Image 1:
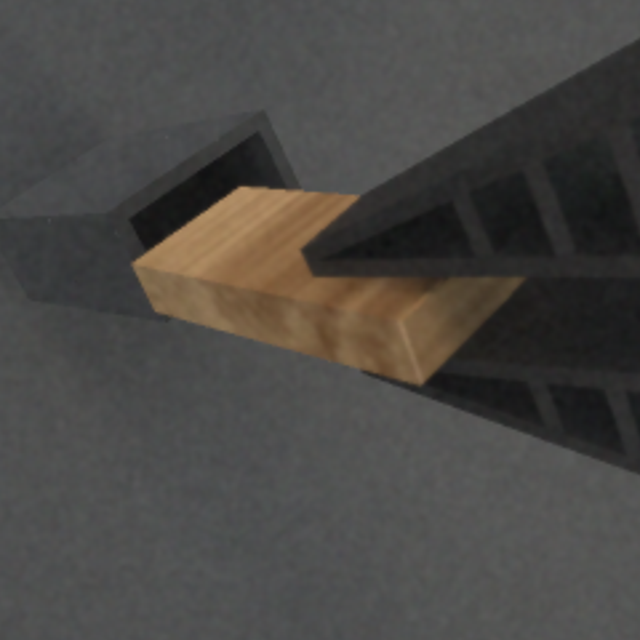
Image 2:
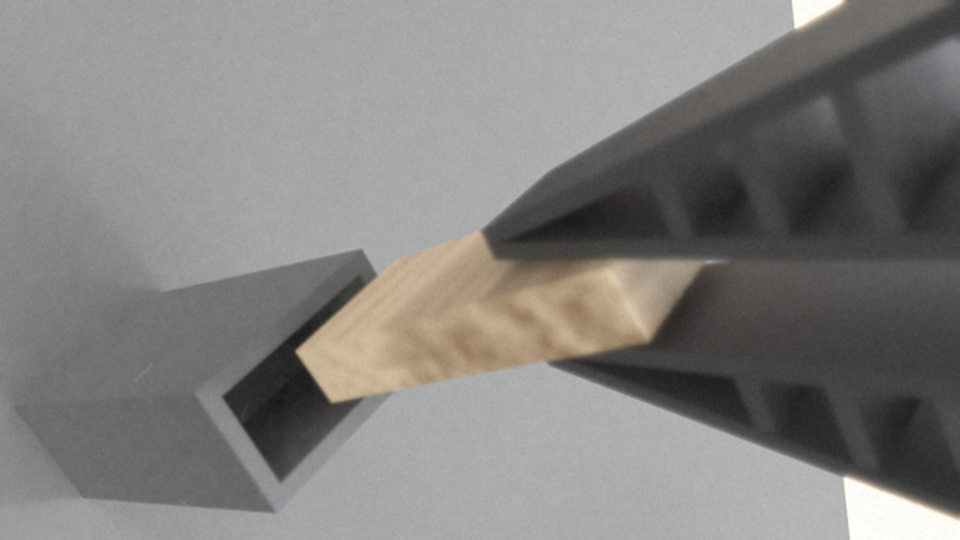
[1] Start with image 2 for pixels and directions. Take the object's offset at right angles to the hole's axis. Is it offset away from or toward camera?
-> Away
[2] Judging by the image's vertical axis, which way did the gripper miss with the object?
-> Up
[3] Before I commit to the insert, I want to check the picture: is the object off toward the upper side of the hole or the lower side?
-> It's off toward the upper side in the picture.
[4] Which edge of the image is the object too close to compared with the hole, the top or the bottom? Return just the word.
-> top
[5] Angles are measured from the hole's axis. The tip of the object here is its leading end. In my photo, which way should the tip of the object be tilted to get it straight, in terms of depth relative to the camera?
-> Toward the camera
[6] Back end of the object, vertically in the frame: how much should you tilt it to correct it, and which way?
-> 5°, down
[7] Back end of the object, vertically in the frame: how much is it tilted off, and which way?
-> 5°, up
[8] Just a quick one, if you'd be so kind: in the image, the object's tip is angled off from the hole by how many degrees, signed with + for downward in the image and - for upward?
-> +5°
